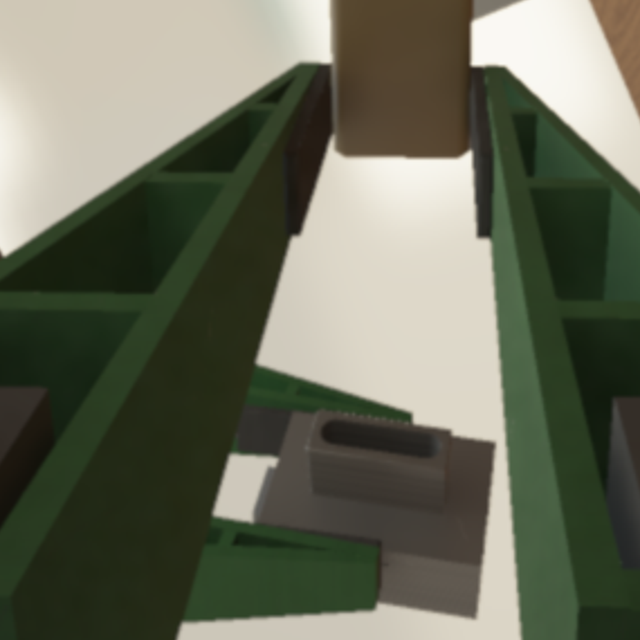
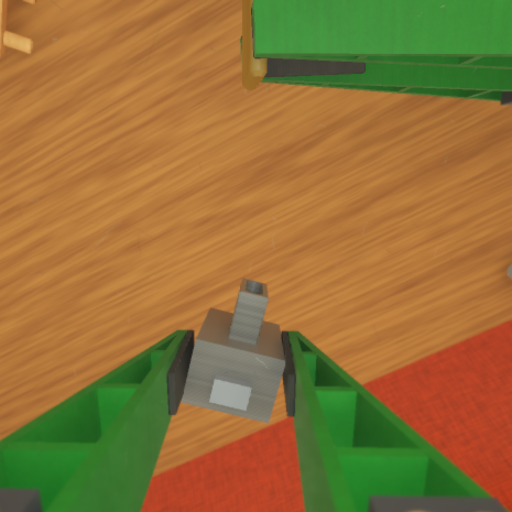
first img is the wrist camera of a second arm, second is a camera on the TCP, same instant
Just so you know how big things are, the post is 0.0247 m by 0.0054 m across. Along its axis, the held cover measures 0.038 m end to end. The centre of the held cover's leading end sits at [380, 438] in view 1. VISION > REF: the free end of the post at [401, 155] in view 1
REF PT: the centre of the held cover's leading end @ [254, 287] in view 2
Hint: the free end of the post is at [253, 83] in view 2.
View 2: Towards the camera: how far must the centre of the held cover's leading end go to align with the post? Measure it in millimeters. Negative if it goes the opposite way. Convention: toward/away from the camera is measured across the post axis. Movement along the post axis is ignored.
-4.5
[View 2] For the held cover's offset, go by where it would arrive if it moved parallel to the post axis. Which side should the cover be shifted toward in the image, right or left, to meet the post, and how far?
Left, 0.8 mm
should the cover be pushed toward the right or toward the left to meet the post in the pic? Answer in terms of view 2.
toward the left
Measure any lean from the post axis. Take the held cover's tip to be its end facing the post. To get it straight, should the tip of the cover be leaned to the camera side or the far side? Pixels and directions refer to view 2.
Lean it 2.7° to the camera side.
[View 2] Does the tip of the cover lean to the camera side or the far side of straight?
It leans to the far side, by 2.7°.
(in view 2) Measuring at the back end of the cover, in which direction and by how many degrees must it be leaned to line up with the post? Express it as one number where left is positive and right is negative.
-13.7°
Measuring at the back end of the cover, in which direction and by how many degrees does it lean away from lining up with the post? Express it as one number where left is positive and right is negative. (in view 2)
+13.7°
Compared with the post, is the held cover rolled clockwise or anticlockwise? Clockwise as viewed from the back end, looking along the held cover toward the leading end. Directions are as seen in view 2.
Anticlockwise
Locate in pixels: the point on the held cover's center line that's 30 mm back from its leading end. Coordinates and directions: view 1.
[381, 519]
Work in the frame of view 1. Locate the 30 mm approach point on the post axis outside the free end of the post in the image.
[402, 296]
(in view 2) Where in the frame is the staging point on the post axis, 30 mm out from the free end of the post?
[253, 183]
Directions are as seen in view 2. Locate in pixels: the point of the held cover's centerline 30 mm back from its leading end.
[234, 366]
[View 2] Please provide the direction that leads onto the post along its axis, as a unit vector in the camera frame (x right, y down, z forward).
[0.00, -0.95, -0.30]
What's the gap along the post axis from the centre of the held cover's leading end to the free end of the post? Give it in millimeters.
64.4 mm
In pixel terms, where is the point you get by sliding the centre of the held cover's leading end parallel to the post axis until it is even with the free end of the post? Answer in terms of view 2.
[256, 80]
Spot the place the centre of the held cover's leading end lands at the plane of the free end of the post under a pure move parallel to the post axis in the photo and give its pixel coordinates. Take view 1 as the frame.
[376, 155]
